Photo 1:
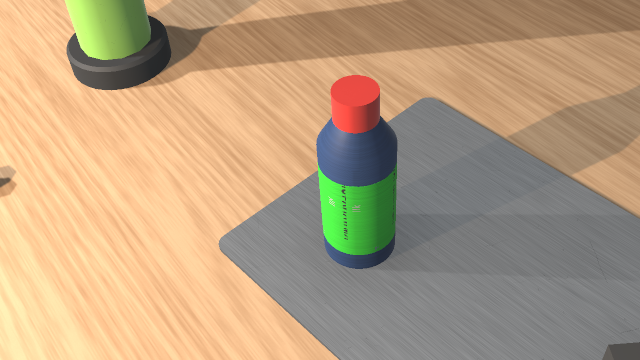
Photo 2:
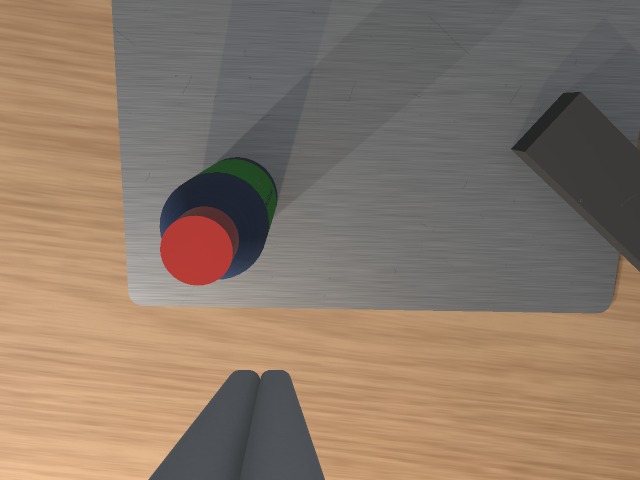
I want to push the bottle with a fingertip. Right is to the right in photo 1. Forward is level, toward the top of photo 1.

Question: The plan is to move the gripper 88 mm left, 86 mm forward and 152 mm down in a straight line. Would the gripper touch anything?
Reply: No
